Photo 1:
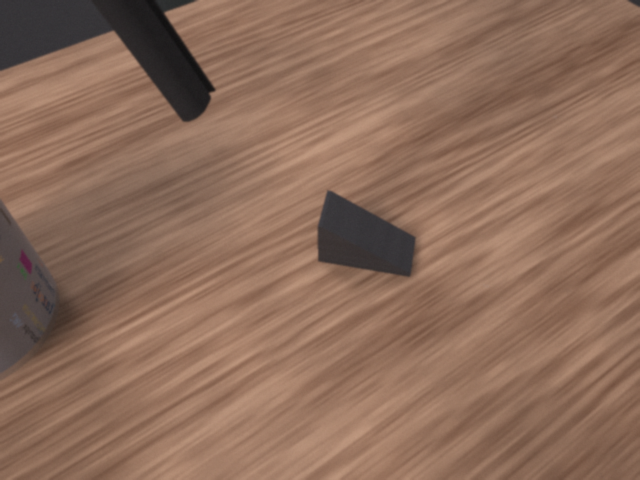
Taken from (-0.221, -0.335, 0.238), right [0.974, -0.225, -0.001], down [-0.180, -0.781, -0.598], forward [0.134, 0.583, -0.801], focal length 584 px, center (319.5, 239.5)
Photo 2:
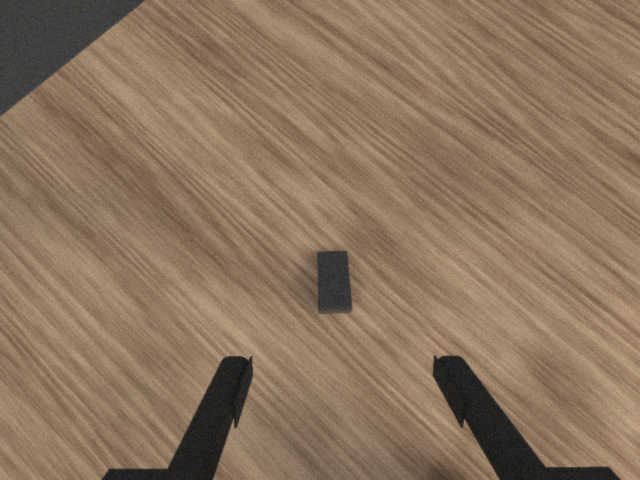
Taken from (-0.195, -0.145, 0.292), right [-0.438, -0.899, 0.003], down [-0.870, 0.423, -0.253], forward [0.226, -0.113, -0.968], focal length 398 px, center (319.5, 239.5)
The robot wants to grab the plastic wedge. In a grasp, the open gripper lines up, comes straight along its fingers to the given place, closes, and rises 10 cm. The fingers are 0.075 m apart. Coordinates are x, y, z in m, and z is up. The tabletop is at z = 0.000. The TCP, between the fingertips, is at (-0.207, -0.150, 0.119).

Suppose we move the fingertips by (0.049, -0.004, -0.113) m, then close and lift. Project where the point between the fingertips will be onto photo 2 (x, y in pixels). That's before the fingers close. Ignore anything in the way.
(307, 291)

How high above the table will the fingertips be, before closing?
0.006 m

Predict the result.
It's held firmly, and lifts cleanly.

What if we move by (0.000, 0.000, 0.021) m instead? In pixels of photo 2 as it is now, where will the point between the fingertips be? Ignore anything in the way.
(346, 368)

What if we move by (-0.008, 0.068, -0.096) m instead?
(242, 419)

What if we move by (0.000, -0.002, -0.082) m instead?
(338, 357)

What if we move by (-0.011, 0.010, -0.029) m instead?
(332, 393)

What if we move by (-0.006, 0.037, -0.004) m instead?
(269, 418)

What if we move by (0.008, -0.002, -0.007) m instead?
(337, 346)

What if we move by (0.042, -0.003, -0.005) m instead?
(307, 274)
